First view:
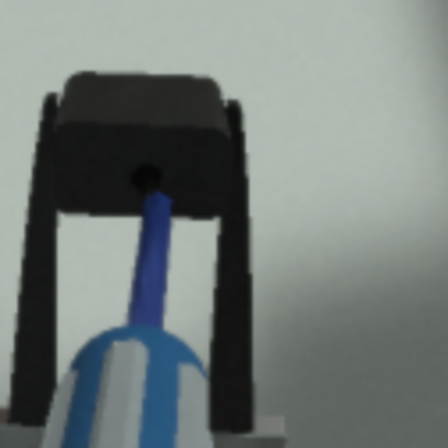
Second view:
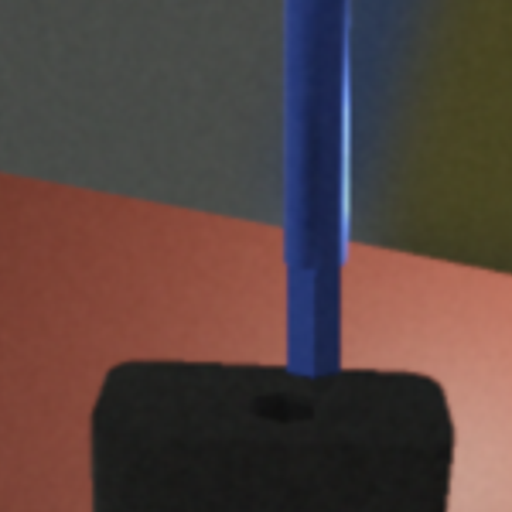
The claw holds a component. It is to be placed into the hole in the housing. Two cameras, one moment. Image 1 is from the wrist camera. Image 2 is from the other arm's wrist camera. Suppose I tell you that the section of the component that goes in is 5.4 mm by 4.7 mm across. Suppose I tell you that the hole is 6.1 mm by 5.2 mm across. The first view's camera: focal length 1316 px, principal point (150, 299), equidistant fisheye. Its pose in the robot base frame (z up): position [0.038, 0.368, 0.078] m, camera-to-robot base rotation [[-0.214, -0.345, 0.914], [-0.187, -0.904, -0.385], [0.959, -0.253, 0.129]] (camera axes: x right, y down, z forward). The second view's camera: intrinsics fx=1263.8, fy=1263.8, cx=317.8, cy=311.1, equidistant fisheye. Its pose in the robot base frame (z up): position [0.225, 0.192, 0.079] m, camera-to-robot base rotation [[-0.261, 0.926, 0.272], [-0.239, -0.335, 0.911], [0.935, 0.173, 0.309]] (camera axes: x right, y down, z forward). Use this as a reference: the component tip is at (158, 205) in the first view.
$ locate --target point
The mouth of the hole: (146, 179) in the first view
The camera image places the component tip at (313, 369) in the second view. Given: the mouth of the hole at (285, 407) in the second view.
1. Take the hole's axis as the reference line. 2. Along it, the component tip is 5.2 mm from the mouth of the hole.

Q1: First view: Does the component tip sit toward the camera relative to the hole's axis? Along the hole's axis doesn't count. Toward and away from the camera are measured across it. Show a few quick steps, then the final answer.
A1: The first view: tip at (158, 205), hole at (146, 179)
The second view: tip at (313, 369), hole at (285, 407)
Let g be the gap along the axis, d the offset away from the first view's camera, and s the offset to the right in the first view
s ≈ 2.1 mm
In the first view it looks 4.7 mm out along the axis: 0.31 g + 0.95 d - 0.01 s = 4.7
In the second view it looks 3.5 mm out along the axis: 0.91 g - 0.4 d + 0.02 s = 3.5
Solving: g = 5.2 mm, d = 3.3 mm
So: No
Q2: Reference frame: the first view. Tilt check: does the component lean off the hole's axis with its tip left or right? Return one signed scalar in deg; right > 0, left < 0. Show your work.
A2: Tip at (158, 205)
50 mm back along its center line: (146, 311)
If it were straight, that would be at (161, 317)
The difference has a component of 14.9 px left
At about 6.89 px/mm, that's 14.9 / 6.89 = 2.2 mm
Its back end leans asin(2.2 / 50) = 3° that way, so its tip points right
So: 3
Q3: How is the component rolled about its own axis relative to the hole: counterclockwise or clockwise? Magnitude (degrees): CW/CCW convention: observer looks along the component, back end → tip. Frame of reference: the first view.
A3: Unclear from this view: somewhere between 7° clockwise and 24° counterclockwise. I'd look again from closer, or from another side.
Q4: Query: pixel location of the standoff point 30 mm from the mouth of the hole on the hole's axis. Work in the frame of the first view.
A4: (146, 235)
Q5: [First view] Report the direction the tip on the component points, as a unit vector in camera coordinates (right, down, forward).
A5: [0.04, -0.37, 0.93]
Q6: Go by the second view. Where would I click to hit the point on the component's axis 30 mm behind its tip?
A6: (316, 28)
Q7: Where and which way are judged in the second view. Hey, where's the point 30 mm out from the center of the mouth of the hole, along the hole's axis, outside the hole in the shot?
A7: (301, 84)
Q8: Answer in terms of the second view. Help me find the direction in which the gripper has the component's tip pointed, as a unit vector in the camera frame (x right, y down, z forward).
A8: [-0.01, 0.95, 0.32]
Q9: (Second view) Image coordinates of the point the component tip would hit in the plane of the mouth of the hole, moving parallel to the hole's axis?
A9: (310, 422)
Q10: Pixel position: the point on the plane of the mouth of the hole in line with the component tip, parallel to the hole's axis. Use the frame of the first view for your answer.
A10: (158, 196)
